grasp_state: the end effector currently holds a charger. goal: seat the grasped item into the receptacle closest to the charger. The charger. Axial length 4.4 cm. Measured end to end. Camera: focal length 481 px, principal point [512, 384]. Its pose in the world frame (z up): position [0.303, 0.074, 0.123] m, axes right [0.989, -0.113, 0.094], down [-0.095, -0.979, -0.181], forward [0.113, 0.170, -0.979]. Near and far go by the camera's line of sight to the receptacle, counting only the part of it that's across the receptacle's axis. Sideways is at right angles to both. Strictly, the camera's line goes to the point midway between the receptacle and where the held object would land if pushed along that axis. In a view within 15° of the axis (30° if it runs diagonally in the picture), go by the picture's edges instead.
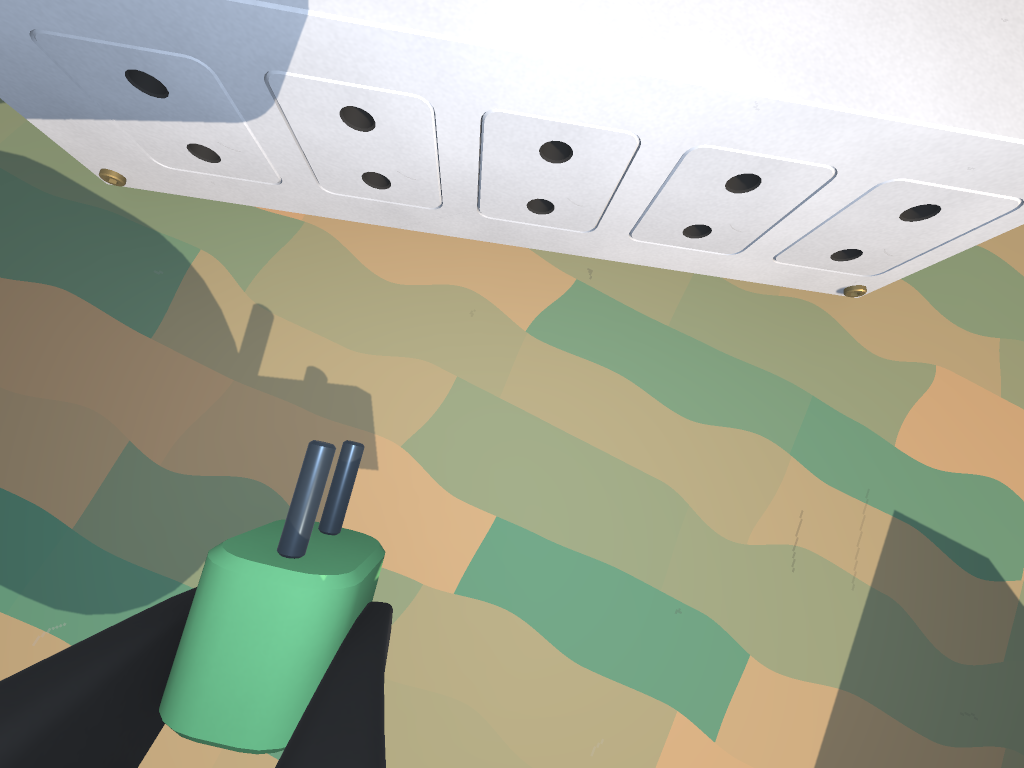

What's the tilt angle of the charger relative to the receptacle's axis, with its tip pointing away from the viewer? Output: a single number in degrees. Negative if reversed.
-6
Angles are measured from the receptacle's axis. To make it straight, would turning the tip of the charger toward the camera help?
No
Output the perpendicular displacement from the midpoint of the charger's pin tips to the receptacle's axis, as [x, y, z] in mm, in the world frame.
[-4.3, 1.0, 2.4]
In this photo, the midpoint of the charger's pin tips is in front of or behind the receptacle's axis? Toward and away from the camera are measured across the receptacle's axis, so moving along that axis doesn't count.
Behind
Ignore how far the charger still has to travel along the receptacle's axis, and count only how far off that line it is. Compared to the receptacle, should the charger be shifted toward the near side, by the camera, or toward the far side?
Toward the near side, 1 mm.
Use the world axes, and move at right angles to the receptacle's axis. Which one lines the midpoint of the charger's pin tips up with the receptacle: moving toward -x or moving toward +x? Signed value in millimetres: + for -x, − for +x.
4
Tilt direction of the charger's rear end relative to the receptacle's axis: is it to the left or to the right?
Left
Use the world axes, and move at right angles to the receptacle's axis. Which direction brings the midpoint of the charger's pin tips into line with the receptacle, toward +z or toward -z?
+z
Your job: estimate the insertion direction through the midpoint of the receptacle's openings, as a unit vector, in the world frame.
[0.23, 0.97, 0.00]
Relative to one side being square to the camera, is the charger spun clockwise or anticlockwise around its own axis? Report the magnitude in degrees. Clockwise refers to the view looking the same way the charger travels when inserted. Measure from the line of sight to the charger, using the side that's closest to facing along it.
Anticlockwise, 16°
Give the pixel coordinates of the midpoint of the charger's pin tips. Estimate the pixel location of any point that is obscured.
[340, 442]
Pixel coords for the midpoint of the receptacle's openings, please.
[368, 153]
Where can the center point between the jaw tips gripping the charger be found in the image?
[298, 607]
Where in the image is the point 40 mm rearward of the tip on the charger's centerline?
[275, 665]
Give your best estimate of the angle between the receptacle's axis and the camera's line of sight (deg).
57°
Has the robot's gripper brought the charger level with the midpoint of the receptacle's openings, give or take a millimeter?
No
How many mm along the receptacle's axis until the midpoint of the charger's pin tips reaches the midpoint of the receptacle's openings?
58 mm
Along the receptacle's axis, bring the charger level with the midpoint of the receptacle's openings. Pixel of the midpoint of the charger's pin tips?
[391, 164]
